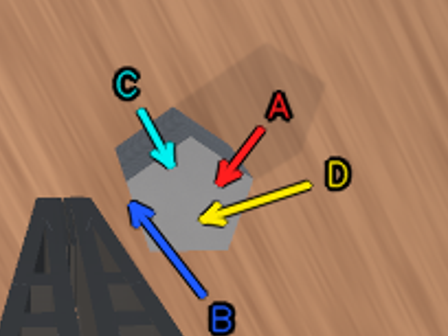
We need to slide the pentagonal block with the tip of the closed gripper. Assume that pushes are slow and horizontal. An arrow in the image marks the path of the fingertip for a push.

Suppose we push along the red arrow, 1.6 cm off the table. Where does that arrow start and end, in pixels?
From [260, 129] to [220, 182]

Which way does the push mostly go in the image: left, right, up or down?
down

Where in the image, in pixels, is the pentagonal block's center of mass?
[180, 181]

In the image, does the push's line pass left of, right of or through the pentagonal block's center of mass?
Right of it

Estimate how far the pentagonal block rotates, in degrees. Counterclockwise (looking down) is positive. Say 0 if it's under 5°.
-27
